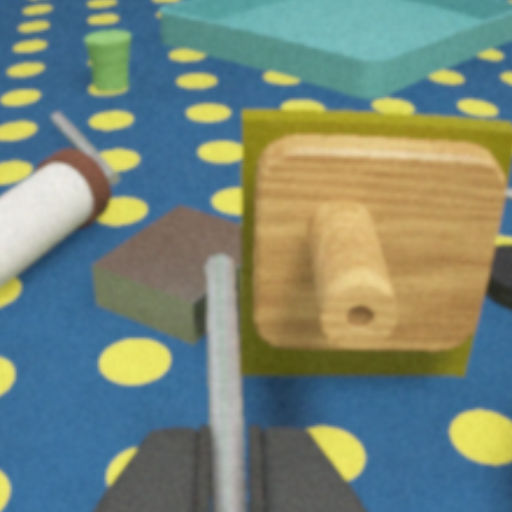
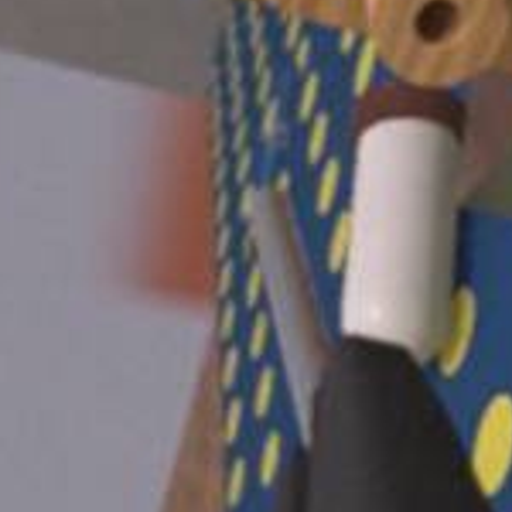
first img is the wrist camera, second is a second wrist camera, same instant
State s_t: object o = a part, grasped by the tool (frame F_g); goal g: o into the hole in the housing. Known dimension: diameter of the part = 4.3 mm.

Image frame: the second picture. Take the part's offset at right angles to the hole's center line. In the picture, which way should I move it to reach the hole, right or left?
right
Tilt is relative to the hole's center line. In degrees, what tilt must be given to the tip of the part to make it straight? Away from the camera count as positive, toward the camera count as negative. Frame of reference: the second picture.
+2°
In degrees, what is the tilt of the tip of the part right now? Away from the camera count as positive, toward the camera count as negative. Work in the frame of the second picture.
-2°
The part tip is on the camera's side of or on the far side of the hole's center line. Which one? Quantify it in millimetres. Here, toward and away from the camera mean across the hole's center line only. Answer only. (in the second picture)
Far side, 17 mm
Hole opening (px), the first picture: [360, 317]
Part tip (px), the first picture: [220, 265]
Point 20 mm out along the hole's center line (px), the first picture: [377, 399]
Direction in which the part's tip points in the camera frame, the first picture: [-0.04, -0.81, 0.58]
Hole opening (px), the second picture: [439, 23]
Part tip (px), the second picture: [268, 204]
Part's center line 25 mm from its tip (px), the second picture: [310, 360]
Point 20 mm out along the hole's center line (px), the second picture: [467, 132]
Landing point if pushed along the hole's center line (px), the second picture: [267, 201]
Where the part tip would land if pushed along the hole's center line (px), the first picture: [220, 263]
